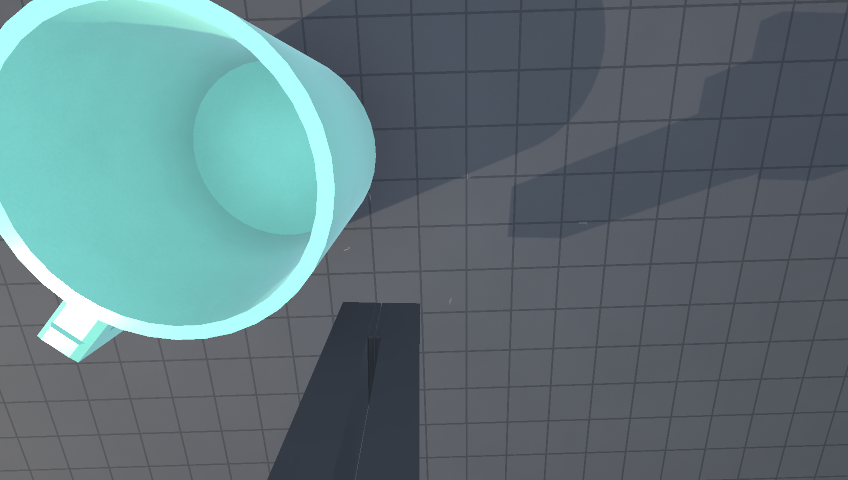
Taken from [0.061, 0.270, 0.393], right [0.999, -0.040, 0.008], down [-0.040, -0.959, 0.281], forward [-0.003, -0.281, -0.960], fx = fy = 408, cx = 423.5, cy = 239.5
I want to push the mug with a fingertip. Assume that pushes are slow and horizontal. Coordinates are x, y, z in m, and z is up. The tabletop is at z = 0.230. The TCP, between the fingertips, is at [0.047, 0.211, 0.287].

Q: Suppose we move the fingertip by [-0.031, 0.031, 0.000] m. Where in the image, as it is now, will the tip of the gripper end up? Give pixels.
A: [258, 234]

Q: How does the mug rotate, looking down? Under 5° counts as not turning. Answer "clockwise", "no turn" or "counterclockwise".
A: no turn
